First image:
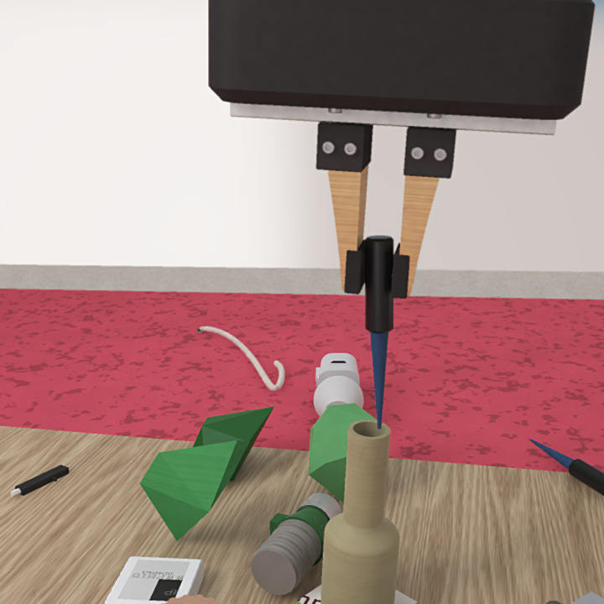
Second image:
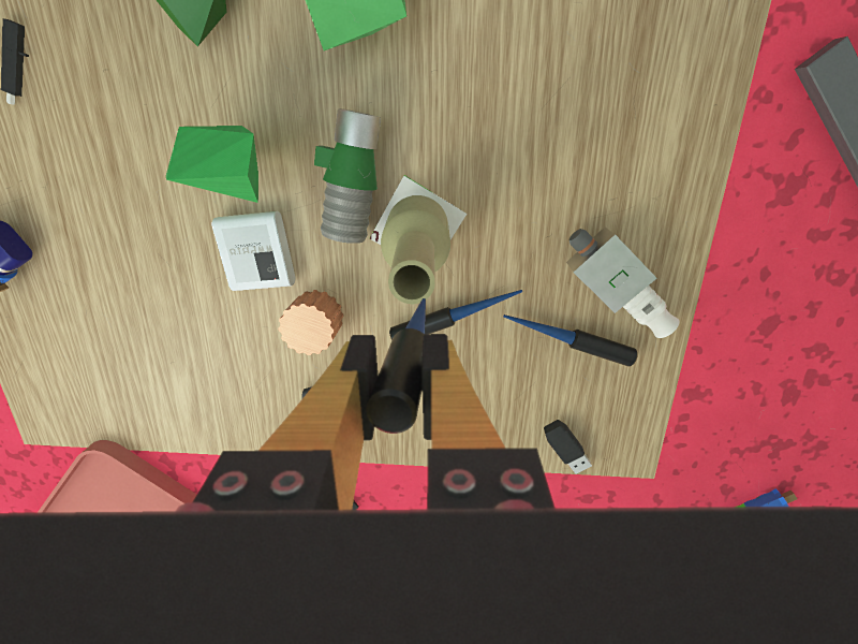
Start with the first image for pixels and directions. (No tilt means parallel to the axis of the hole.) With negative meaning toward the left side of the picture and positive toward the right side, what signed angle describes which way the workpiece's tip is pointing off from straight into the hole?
+4°
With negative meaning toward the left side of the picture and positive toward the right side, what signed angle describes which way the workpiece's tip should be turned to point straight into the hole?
-4°
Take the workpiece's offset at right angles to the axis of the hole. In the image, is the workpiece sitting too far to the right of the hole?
Yes
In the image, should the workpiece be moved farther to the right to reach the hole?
No
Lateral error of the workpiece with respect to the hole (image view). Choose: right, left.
Right
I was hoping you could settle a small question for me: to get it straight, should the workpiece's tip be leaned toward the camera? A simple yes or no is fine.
No
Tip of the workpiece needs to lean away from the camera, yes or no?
Yes
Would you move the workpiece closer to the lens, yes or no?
No
